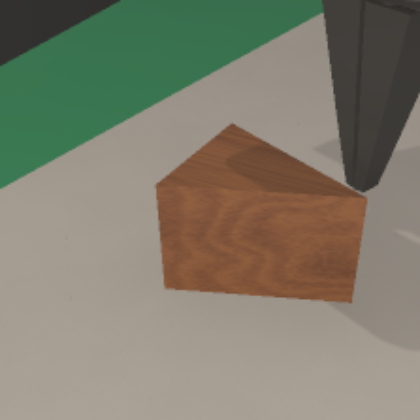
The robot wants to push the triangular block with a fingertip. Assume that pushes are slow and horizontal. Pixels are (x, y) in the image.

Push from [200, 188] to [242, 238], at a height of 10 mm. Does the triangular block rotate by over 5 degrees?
Yes
